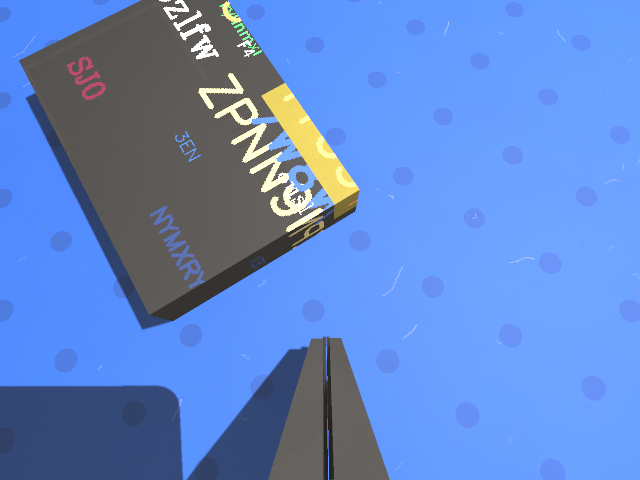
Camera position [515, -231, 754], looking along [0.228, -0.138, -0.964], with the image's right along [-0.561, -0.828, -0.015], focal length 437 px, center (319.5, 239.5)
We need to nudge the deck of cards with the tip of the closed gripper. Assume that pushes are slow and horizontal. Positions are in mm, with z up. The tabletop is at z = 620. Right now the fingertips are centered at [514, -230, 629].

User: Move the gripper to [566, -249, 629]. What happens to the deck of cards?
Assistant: It slides, and turns counterclockwise by about 15° (seen from above).

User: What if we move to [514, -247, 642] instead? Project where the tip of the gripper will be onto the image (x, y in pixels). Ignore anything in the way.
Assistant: [383, 325]
